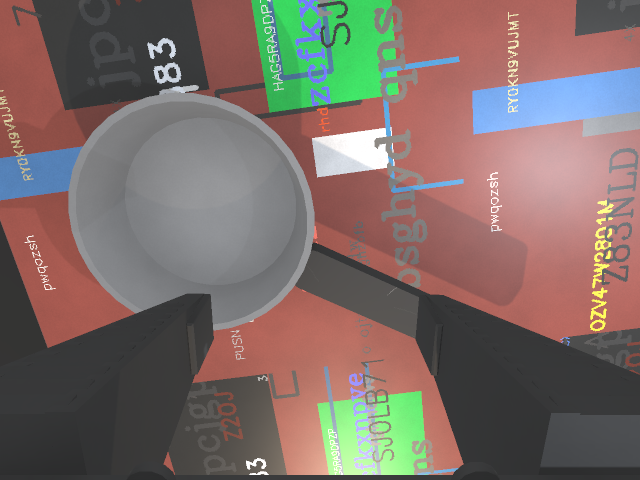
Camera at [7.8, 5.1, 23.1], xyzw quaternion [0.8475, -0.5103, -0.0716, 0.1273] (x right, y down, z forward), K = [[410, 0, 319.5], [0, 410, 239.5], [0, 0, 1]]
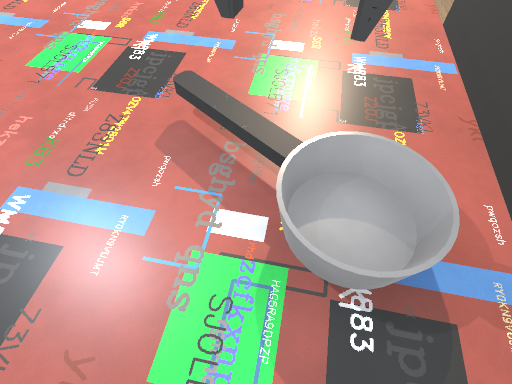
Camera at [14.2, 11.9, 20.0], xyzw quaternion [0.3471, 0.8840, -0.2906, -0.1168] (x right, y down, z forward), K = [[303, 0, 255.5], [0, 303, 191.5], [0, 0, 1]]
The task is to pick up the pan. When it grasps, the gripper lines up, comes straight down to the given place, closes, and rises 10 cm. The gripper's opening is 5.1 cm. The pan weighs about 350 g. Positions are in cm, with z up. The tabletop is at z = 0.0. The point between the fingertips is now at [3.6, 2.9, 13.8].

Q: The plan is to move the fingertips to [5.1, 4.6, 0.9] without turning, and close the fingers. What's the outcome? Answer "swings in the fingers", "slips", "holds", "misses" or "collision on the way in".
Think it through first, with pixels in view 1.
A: Open fingertips: [253, 168] and [348, 168]
Their height above the table: 0.9 cm
Way in: clear.
The fingers overlap it by 3.1 cm from their tips.
Width at the pads: 1.3 cm
Once gripped, the pads press on it about 10° from head-on.
Weight: about 350 g
Center of mass: [231, 222], 4.5 cm horizontally from the middle of where it's gripped
That's more twist than the pads can resist.
Answer: swings in the fingers

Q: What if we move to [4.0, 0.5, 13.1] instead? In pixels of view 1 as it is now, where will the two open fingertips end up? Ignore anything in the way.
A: [309, 328] and [496, 329]

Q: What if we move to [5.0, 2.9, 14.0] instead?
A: [234, 273] and [450, 275]

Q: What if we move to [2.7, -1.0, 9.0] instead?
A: [330, 317] and [463, 318]

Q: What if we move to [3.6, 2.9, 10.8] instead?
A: [235, 272] and [394, 272]
